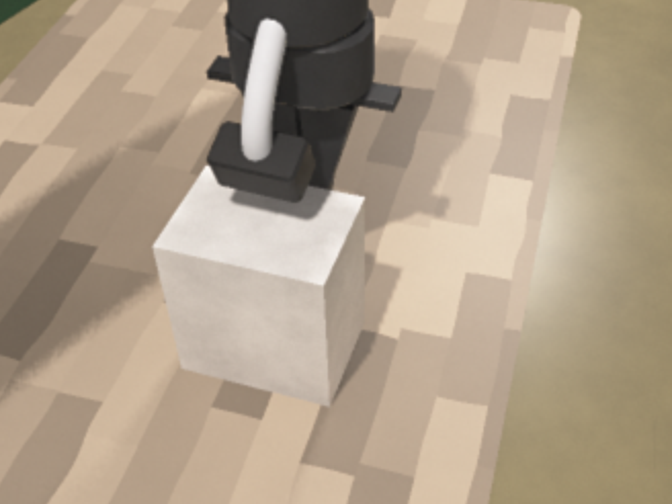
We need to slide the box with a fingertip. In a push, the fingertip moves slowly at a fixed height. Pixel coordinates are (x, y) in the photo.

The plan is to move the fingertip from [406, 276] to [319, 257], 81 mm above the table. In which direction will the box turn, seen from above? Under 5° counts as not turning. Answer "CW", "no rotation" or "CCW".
no rotation
